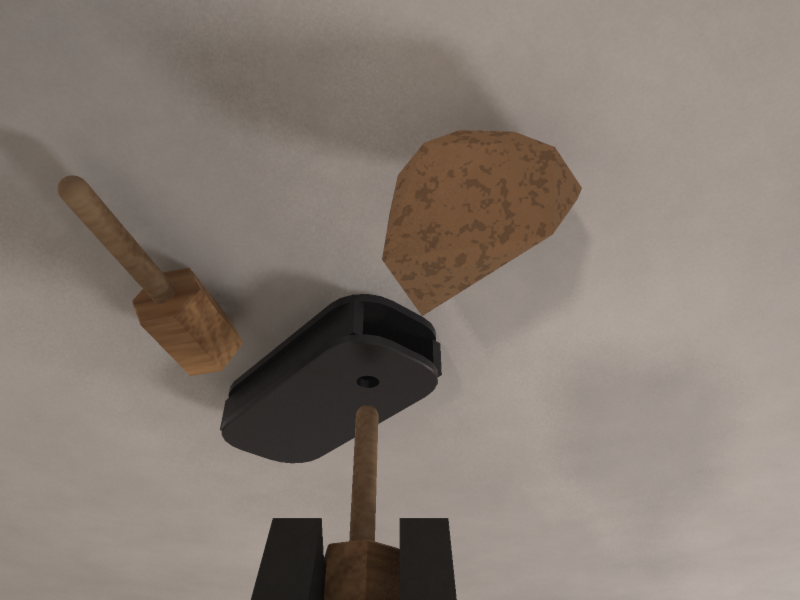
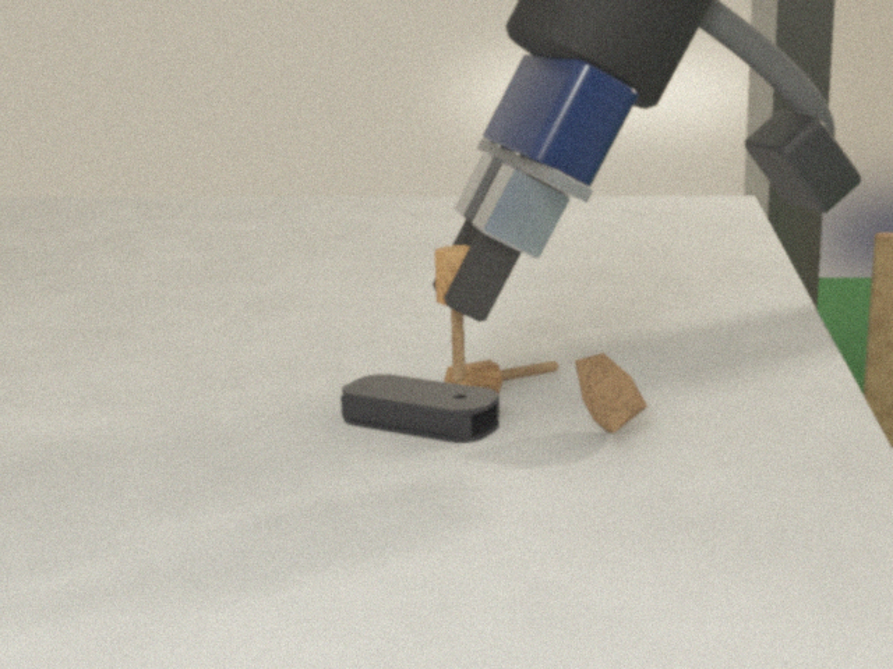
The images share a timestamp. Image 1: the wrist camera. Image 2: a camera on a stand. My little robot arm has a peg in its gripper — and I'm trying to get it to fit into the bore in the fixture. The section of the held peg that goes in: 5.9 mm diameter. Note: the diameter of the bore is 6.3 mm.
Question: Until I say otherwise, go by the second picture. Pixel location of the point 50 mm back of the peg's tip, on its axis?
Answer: (456, 274)
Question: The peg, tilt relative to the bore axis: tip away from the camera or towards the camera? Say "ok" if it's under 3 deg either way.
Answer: ok
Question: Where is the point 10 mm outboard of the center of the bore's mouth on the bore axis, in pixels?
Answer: (459, 376)
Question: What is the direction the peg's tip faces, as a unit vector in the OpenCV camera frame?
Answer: [0.03, 0.96, 0.27]
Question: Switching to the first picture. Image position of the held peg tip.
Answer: (367, 406)
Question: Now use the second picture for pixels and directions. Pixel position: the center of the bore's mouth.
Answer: (459, 396)
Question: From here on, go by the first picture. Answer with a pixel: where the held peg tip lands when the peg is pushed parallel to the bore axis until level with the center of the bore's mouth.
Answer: (368, 382)
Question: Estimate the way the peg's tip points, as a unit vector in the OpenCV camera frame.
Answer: [0.00, -0.78, 0.63]
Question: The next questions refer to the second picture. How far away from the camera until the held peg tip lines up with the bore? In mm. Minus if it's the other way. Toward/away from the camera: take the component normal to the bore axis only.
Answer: 0.2
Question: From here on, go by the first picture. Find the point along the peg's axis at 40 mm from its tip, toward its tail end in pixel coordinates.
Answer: (361, 564)
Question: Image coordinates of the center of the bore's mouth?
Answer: (367, 381)
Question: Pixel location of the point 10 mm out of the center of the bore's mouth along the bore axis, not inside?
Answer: (366, 414)
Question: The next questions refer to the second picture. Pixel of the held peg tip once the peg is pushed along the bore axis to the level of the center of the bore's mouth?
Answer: (459, 396)
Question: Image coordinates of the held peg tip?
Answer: (459, 381)
